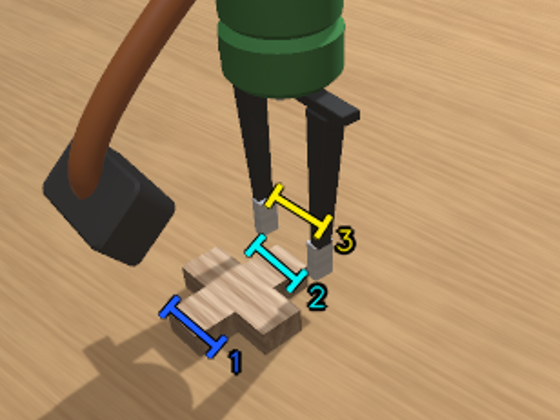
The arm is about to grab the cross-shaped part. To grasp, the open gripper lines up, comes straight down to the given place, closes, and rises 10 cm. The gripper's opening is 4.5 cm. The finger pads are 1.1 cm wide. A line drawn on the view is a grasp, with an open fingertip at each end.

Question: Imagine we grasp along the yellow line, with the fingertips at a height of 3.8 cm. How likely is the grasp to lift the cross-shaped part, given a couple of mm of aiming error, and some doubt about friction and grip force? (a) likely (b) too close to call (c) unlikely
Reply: c
